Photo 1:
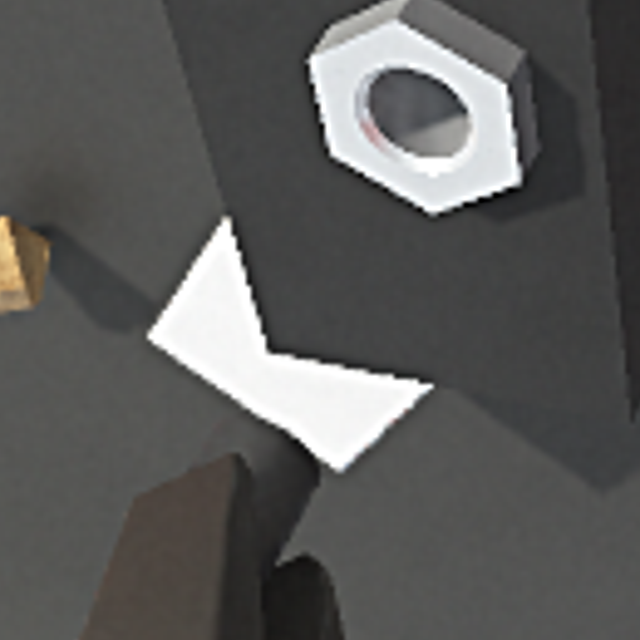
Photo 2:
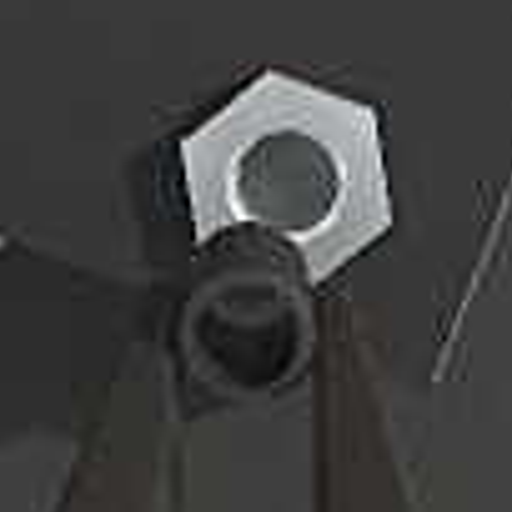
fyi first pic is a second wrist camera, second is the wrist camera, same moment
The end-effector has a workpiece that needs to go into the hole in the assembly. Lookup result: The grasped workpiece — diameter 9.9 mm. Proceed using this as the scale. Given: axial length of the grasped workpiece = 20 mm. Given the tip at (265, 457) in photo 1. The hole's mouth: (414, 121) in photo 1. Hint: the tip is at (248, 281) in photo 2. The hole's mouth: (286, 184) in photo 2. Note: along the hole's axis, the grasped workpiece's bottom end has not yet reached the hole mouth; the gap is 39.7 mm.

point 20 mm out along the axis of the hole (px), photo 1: (325, 271)
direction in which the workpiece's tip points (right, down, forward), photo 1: [0.41, -0.75, 0.52]
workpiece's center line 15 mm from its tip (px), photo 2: (246, 322)
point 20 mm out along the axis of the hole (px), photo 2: (284, 214)
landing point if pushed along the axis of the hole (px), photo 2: (260, 210)
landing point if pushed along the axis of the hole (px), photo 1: (450, 139)
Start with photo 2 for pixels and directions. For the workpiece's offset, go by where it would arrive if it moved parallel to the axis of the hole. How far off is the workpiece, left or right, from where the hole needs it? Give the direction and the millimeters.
3 mm left
